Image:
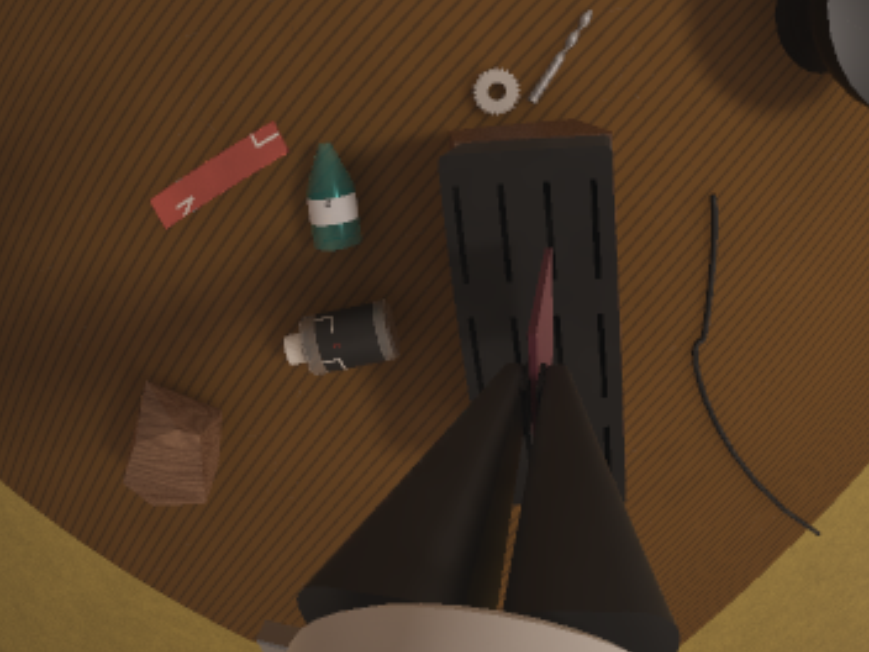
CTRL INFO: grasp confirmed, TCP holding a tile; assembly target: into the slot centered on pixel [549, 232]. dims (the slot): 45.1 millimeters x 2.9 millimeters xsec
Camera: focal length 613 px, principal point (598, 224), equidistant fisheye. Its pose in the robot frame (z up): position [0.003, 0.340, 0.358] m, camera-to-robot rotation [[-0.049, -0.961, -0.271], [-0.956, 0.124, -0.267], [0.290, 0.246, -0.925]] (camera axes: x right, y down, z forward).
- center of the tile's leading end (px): (549, 297)
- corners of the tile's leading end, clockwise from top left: (545, 247), (551, 247), (553, 344), (547, 344)
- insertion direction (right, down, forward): [0.01, -0.27, 0.96]
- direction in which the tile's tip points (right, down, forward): [-0.02, -0.28, 0.96]
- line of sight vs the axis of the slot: 17 deg
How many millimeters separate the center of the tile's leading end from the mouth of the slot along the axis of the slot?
Can't tell exactly from this far: probably 1 to 29 mm. A closer look would help.
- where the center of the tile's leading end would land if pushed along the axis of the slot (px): (552, 285)
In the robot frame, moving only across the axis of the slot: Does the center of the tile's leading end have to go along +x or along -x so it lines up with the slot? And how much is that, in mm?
+x, 24.6 mm
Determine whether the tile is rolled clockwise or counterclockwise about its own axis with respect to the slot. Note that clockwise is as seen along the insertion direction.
clockwise
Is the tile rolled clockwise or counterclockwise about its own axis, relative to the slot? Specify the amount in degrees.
clockwise, 3 deg
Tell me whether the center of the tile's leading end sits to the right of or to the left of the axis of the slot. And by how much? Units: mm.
right, 6.5 mm
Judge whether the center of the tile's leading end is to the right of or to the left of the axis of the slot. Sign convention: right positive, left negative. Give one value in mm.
6.5
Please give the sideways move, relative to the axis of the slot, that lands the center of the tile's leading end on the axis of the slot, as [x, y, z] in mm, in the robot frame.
[24.6, -0.8, 0.3]
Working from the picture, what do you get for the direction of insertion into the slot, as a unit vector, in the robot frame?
[0.00, -0.30, -0.95]
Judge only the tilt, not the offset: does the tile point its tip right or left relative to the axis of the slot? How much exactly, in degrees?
left, 1 deg
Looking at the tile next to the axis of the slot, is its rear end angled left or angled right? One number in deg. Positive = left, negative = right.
-1
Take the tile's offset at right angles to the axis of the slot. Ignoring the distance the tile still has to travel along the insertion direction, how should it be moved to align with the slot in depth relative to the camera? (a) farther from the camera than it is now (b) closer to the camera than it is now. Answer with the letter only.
b
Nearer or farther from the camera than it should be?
farther
